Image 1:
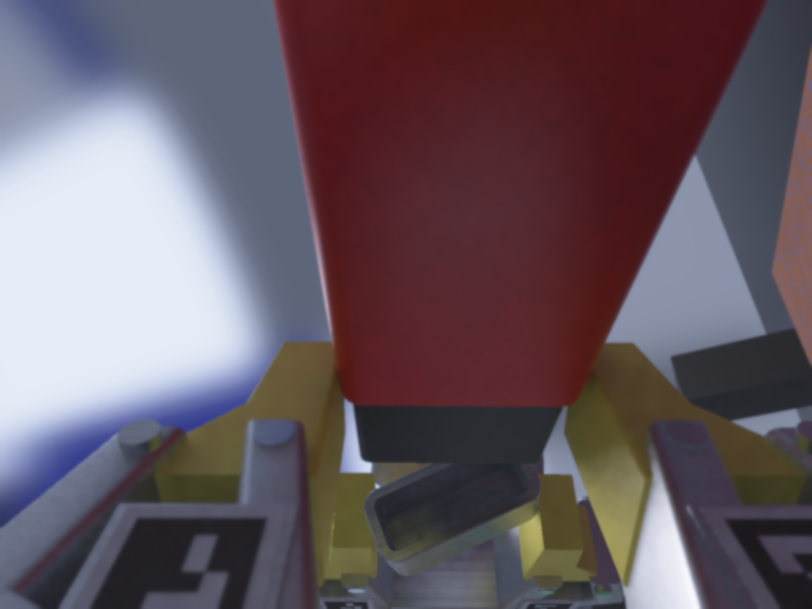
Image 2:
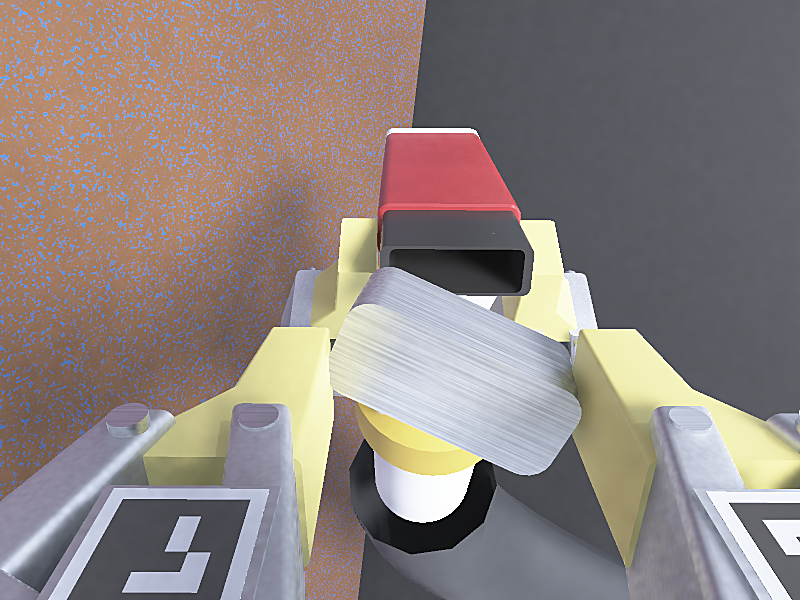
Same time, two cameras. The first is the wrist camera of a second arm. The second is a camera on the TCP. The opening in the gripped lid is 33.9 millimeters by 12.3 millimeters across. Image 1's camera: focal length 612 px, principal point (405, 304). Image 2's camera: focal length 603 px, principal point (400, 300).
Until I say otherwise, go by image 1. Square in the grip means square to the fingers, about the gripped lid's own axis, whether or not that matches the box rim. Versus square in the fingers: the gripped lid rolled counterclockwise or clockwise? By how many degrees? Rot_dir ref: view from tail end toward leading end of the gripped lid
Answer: clockwise, 23 degrees

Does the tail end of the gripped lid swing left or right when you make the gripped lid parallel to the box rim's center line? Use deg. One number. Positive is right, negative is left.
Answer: -8

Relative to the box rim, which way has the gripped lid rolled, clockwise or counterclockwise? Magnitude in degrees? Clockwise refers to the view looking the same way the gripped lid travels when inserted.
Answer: clockwise, 22 degrees

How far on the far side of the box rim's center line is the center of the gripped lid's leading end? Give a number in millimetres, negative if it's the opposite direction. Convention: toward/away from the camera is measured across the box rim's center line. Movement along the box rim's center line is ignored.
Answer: -1.6

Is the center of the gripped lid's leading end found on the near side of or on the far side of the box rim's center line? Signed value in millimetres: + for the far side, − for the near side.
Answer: -1.6

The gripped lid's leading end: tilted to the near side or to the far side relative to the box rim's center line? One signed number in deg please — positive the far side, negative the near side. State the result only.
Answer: -6

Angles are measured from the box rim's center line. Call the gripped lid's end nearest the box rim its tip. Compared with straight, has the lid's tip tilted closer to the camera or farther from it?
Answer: Closer to the camera.
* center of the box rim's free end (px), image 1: (449, 433)
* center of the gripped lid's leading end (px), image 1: (450, 494)
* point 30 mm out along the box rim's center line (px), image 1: (441, 490)
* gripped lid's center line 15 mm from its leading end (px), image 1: (456, 511)
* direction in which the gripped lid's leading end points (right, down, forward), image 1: [-0.16, -0.53, -0.83]
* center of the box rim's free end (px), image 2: (456, 271)
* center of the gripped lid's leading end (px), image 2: (458, 343)
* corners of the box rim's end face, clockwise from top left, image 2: (379, 245), (535, 246), (529, 296), (380, 295)
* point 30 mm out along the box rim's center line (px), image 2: (470, 341)
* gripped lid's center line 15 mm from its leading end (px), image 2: (451, 386)
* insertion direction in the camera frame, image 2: [0.00, -0.45, 0.89]
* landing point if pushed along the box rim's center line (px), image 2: (447, 279)
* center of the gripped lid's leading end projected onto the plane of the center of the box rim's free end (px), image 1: (459, 443)

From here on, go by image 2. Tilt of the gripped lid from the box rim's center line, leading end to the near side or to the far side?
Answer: far side

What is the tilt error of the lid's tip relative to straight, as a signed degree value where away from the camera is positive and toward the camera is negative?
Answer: +6°
